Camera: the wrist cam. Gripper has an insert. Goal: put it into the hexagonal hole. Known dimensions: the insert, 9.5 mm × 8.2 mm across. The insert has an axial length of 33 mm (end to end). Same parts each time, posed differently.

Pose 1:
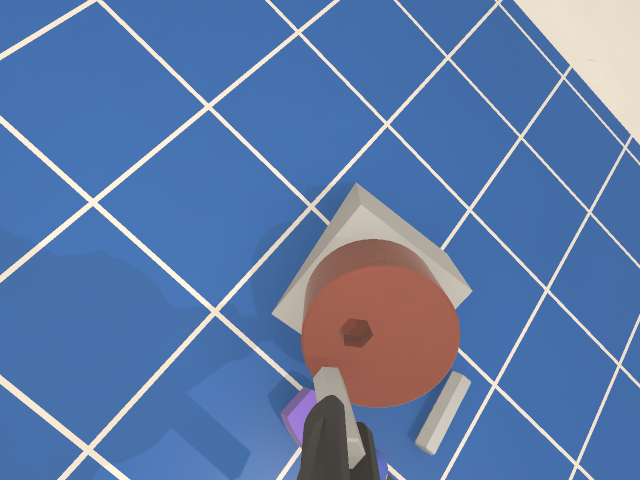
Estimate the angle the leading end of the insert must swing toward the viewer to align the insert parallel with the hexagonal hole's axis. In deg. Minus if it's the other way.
+3
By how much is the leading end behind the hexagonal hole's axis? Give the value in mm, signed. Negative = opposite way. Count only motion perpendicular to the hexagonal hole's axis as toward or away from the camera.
+12
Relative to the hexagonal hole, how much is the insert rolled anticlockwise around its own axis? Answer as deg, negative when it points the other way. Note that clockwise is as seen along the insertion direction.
-1
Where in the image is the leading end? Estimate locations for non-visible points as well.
(328, 378)
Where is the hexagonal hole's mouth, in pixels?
(355, 333)
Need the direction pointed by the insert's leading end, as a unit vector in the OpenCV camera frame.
[-0.11, -0.22, 0.97]

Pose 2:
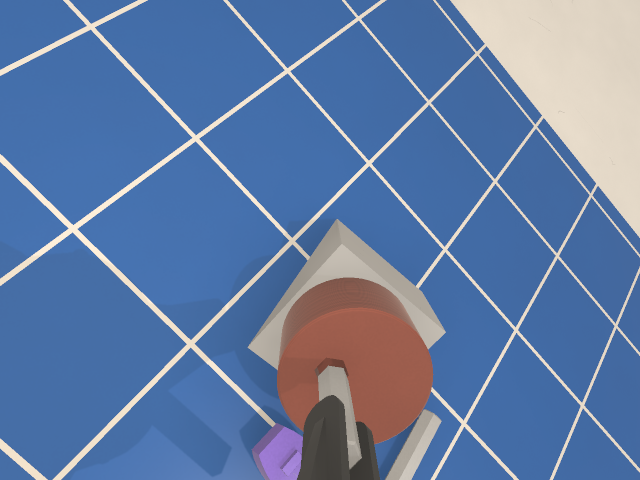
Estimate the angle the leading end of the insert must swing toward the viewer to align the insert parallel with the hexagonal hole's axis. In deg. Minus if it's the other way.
0
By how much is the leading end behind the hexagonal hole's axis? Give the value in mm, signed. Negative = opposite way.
0
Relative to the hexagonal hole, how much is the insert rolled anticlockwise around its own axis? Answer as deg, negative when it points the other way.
0
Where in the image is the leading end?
(333, 377)
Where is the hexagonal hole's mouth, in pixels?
(331, 372)
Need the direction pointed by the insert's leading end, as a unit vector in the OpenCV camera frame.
[-0.04, -0.24, 0.97]

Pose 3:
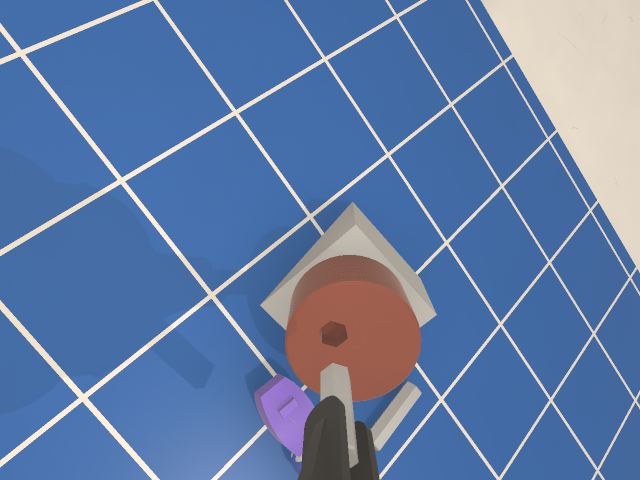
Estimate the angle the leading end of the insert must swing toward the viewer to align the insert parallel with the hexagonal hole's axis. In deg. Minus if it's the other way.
0
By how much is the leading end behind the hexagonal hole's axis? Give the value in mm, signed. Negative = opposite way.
0
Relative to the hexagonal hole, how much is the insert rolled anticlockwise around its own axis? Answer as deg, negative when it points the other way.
0
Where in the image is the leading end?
(335, 375)
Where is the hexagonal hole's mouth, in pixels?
(333, 334)
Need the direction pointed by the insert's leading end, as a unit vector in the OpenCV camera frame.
[0.00, -0.29, 0.96]
